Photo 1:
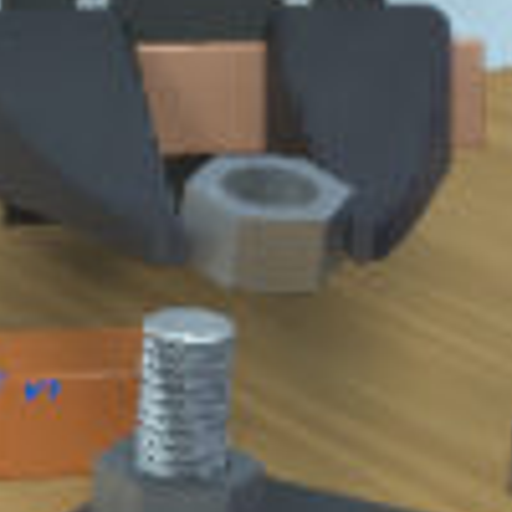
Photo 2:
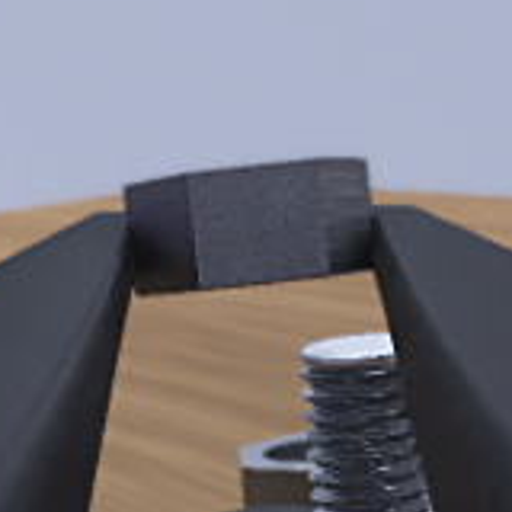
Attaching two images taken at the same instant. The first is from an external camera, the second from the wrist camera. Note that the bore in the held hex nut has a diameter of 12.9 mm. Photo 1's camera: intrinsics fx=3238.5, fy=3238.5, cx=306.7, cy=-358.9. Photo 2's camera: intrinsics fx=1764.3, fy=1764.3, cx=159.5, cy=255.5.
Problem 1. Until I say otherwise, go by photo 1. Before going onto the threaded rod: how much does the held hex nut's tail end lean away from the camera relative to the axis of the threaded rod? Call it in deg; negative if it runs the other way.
-8

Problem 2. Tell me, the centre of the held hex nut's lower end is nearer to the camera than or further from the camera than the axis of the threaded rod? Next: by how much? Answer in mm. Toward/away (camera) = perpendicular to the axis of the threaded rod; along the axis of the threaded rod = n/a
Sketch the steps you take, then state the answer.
Photo 1: leading end at (261, 260), threaded rod at (190, 322)
Photo 2: leading end at (257, 284), threaded rod at (361, 346)
Let g be the gap along the axis, d the offset away from photo 1's camera, and s the offset to the right in photo 1
s ≈ 8.4 mm
In photo 1 it looks 8.5 mm out along the axis: 0.95 g + 0.31 d = 8.5
In photo 2 it looks 6.3 mm out along the axis: 0.98 g - 0.19 d + 0.01 s = 6.3
Solving: g = 7.3 mm, d = 5.0 mm
Final answer: 5.0 mm further

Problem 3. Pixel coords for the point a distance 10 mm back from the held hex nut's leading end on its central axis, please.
(269, 188)

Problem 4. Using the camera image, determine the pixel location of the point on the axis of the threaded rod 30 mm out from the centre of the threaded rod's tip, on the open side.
(208, 93)

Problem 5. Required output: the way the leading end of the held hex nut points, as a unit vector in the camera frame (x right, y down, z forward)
[-0.11, 0.96, 0.24]

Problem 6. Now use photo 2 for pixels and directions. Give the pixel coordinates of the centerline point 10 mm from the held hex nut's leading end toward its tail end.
(244, 173)

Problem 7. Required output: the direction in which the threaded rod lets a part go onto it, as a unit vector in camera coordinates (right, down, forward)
[0.10, 0.99, 0.13]

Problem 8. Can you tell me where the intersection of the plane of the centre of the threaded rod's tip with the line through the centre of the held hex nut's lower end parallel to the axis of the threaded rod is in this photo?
(265, 363)

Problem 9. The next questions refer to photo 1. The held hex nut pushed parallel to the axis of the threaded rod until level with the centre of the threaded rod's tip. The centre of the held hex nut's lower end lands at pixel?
(257, 315)

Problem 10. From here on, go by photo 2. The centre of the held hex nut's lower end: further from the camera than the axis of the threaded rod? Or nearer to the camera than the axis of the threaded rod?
Nearer
